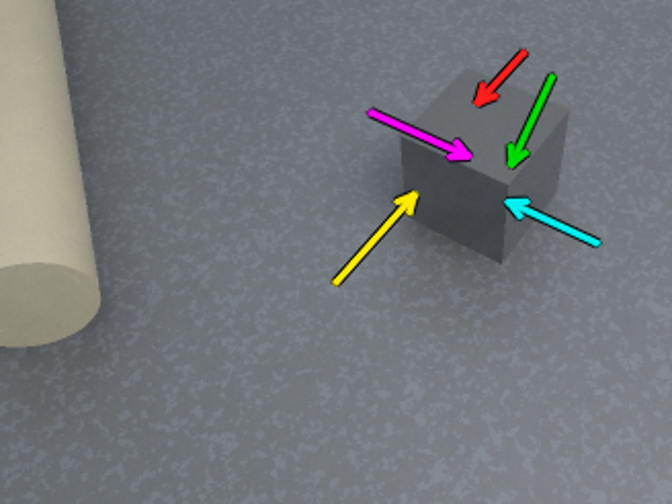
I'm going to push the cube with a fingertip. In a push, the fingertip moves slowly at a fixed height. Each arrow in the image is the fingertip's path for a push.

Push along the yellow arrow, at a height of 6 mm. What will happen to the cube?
It slides, and turns clockwise by about 35° (seen from above).
